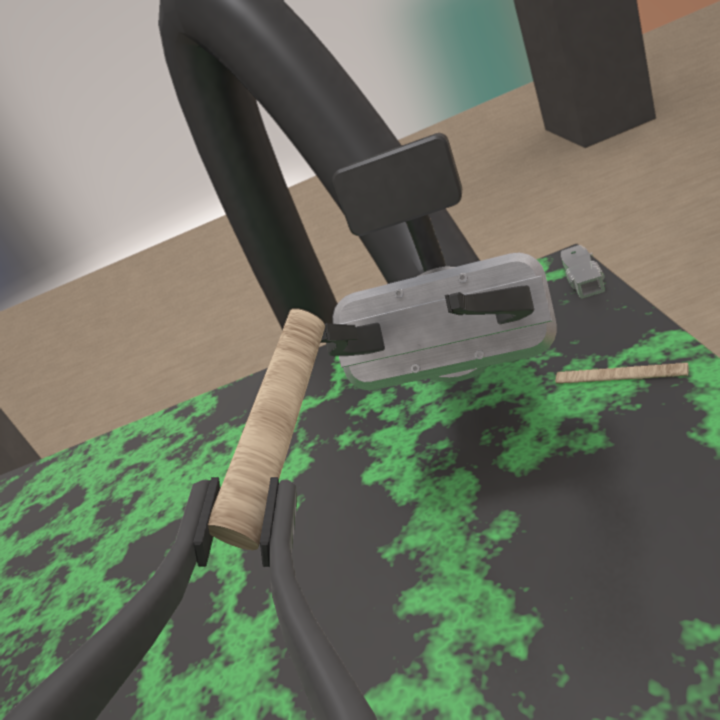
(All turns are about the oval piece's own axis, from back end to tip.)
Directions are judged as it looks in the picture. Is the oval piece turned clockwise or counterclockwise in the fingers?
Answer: Clockwise
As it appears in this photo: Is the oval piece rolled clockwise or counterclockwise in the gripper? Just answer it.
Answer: Clockwise
